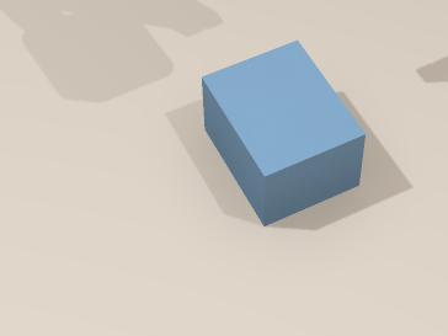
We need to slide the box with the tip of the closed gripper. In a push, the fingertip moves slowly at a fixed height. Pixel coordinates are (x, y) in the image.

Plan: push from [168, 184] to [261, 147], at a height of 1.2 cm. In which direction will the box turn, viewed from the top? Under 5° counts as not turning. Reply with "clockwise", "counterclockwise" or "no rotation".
no rotation
